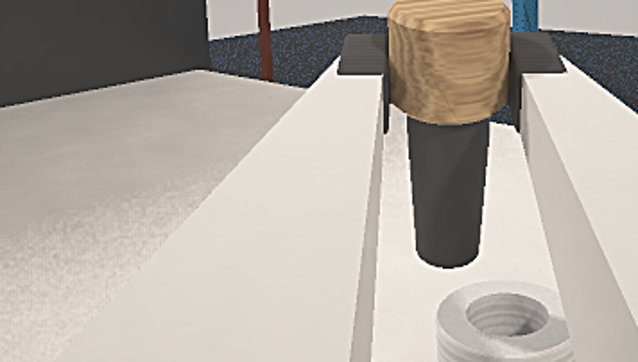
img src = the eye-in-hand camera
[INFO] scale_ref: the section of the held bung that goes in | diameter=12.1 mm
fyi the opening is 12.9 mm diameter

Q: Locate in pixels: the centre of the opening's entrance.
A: [507, 313]
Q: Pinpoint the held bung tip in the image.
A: [447, 248]
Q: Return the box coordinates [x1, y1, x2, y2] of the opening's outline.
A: [465, 293, 549, 336]
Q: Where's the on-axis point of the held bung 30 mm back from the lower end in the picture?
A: [448, 70]
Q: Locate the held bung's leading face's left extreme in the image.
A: [416, 246]
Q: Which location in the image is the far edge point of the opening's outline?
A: [505, 293]
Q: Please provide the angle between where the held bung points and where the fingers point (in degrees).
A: 90.0 degrees
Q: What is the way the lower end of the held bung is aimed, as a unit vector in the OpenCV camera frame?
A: [0.01, 0.94, 0.33]
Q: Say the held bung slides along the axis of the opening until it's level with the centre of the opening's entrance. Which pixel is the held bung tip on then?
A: [449, 312]
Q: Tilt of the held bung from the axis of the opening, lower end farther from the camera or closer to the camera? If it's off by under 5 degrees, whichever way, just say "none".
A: farther
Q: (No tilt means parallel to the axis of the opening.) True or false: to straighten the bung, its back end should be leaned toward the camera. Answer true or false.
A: false
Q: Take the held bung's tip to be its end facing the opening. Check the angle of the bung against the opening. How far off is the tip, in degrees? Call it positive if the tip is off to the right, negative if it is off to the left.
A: -2.2°
